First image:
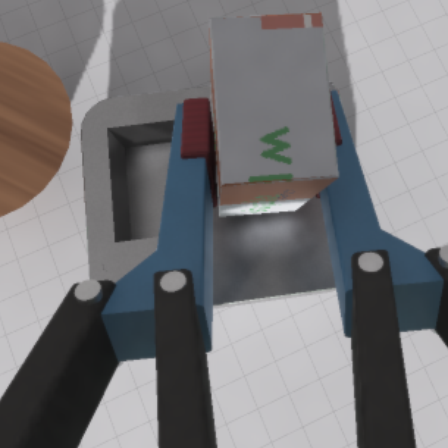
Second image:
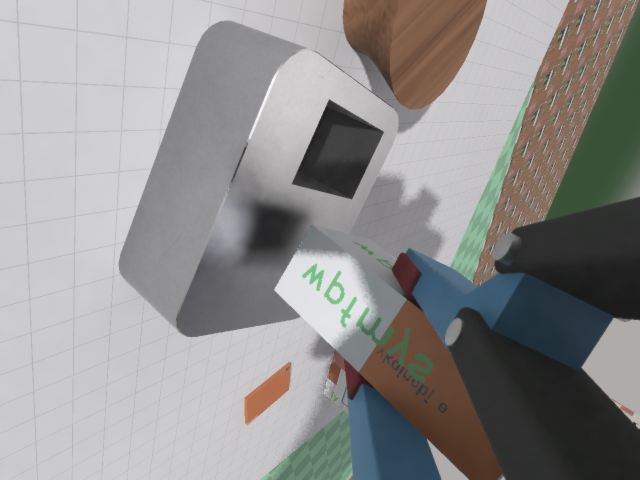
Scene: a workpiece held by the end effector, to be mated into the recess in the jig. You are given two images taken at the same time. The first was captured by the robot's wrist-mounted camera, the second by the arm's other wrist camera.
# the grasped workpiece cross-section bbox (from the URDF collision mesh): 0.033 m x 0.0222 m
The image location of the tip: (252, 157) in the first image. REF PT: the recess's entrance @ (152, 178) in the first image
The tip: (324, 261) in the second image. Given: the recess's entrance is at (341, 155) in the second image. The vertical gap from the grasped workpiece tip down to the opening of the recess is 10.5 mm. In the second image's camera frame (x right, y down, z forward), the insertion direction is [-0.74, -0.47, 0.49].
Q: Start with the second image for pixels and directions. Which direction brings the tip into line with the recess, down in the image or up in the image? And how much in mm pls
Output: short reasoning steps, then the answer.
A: Tip at (324, 261), recess at (341, 155)
Gap along the axis ≈ 10.5 mm
Pushed straight in, it lands at (300, 245)
Its miss has a component of 98.9 px down in the image
Scale that way ≈ 3.17 px/mm
Offset = 98.9 / 3.17 = 31.2 mm
So: Up, 31.2 mm
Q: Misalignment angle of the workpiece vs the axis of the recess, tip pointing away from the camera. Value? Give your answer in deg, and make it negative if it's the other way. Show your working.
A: If it were straight, the workpiece would be seen about 63° from end-on
It's seen about 60° from end-on
Its rear end leans 63 - 60 = 3° closer to the camera, so its tip points farther from the camera
So: +3
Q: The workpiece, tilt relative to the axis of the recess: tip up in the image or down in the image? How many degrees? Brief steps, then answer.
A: Tip at (324, 261)
50 mm back along its center line: (455, 371)
If it were straight, that would be at (468, 356)
The difference has a component of 17.7 px down in the image
At about 3.88 px/mm, that's 17.7 / 3.88 = 4.6 mm
Its rear end leans asin(4.6 / 50) = 5° that way, so its tip points up in the image
So: Up, 5°
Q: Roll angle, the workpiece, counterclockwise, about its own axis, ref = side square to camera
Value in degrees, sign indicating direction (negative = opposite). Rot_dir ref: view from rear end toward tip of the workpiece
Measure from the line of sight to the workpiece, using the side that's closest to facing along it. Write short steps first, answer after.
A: Across its tip, its midline runs from (307, 290) to (342, 231)
Square to the camera, that would run from (301, 289) to (347, 234)
So it's rolled about 17° counterclockwise
So: +17
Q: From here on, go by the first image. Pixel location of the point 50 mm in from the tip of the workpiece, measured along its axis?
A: (265, 121)
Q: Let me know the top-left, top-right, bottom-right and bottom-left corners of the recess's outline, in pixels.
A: (106, 128), (187, 118), (198, 231), (114, 242)
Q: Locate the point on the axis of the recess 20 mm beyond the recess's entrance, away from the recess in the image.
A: (139, 164)
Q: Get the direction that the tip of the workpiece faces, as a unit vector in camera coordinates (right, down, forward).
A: [-0.12, 0.19, 0.97]
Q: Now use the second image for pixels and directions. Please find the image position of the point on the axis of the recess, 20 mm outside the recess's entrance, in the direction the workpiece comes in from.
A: (395, 181)
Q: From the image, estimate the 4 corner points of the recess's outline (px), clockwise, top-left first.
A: (329, 99), (384, 131), (352, 199), (291, 184)
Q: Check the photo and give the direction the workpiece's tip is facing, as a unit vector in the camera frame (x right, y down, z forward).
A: [-0.66, -0.53, 0.54]
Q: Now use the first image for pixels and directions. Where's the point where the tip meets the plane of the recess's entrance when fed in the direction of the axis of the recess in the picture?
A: (254, 165)
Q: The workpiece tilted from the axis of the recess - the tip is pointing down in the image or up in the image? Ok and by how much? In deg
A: Up, 4°
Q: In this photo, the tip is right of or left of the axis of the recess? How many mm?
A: Right, 31.3 mm
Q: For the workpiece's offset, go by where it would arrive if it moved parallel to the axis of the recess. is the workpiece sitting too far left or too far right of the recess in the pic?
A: too far right
